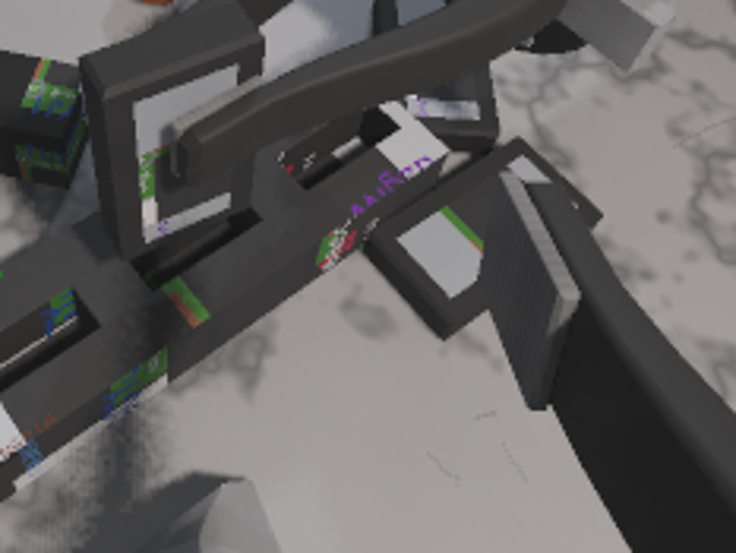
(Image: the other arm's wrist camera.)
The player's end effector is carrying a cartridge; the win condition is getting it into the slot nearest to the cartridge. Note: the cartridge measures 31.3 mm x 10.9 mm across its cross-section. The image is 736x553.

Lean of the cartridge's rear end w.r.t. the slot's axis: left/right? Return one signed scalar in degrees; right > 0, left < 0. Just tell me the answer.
-1.3
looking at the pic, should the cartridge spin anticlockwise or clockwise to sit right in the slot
anticlockwise
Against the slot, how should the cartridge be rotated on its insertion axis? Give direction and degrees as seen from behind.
Anticlockwise 10.1°
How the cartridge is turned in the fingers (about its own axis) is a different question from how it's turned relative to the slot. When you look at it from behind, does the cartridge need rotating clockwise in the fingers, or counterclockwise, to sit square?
counterclockwise
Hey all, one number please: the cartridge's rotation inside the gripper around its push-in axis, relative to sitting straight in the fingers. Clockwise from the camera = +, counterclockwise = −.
10.0°
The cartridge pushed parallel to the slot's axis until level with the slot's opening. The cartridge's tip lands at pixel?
(176, 252)
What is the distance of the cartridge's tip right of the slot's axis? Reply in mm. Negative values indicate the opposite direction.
-4.0
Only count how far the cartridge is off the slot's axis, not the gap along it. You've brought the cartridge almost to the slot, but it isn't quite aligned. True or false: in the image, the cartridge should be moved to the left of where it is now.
False
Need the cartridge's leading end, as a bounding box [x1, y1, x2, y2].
[109, 180, 242, 258]
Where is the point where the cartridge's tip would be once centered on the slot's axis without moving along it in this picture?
(195, 201)
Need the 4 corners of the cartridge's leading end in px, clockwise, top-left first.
(109, 228), (225, 180), (242, 208), (125, 258)
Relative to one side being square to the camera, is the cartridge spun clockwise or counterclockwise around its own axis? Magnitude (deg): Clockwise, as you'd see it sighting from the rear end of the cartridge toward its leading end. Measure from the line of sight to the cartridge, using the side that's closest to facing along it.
24.9° counterclockwise
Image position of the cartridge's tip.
(176, 218)
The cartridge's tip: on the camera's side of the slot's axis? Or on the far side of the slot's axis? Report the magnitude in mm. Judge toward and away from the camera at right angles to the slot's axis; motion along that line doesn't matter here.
4.5 mm to the camera's side
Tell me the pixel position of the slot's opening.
(193, 236)
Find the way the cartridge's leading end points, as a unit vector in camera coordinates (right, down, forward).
[-0.01, 0.59, 0.81]
